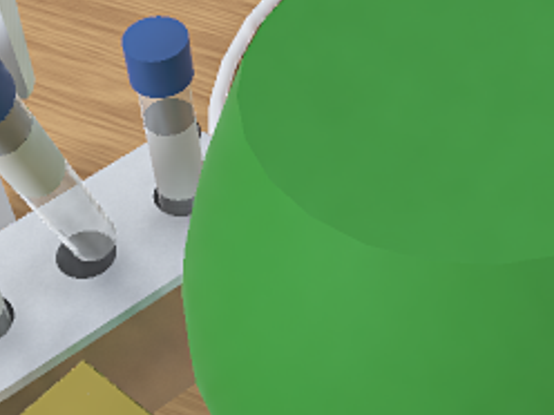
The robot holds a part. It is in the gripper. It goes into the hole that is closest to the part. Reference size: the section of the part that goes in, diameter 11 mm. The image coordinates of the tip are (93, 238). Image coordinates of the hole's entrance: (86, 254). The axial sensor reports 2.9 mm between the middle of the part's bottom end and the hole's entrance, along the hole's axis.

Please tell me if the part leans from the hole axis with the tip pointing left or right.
right
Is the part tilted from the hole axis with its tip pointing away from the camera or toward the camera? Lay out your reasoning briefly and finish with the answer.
Tip at (93, 238)
50 mm back along its center line: (20, 150)
If it were straight, that would be at (44, 67)
The difference has a component of 60.2 px toward the camera
At about 3.79 px/mm, that's 60.2 / 3.79 = 15.9 mm
Its top leans asin(15.9 / 50) = 19° that way, so its tip points away from the camera
Final answer: away
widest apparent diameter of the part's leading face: 45 px
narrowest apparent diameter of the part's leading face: 41 px
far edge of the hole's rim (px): (79, 232)
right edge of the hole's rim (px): (115, 246)
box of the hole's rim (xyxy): [55, 230, 116, 278]
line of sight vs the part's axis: 24 deg
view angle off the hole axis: 40 deg
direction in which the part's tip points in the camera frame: [0.13, 0.25, 0.96]
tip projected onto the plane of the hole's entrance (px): (95, 246)
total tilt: 21 deg
